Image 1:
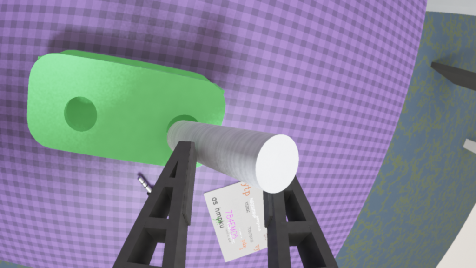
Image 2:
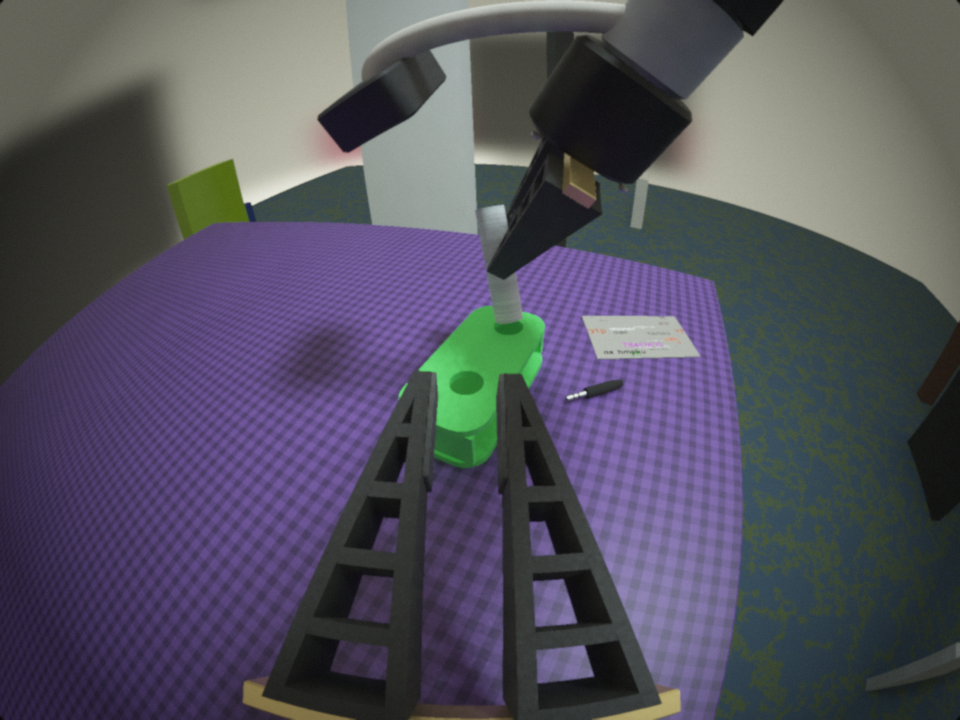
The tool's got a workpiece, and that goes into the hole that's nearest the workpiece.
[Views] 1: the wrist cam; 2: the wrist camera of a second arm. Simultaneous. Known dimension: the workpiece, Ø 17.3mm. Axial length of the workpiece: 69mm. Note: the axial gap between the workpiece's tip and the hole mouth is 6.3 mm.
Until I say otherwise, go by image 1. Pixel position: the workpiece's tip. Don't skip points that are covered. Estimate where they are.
[182, 137]

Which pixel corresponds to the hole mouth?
[183, 131]

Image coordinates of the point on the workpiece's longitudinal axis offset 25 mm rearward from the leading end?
[205, 143]

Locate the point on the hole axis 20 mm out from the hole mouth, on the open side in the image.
[188, 146]

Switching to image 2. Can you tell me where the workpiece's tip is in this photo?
[509, 319]

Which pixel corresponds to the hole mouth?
[508, 326]

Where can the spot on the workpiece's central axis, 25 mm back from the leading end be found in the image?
[502, 279]

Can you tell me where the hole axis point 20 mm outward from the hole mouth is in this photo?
[508, 299]

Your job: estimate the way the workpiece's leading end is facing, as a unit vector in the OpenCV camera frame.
[0.18, 0.92, 0.33]

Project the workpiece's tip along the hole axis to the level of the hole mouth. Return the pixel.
[509, 327]

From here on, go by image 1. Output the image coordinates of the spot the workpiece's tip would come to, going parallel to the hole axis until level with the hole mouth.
[181, 132]

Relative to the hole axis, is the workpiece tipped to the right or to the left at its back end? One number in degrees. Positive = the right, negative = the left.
20

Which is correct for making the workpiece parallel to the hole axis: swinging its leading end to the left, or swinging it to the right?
right

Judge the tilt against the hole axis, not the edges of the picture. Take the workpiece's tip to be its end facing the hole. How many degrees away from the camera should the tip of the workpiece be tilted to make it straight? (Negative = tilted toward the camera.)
-8°

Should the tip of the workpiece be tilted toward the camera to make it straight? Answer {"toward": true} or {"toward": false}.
{"toward": true}

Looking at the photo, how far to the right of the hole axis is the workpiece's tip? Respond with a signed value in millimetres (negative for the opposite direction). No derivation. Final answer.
-1

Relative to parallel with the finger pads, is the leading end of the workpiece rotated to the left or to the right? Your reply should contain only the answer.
left

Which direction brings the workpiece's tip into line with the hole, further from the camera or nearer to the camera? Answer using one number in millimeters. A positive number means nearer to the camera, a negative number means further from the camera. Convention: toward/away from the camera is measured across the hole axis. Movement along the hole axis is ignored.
0
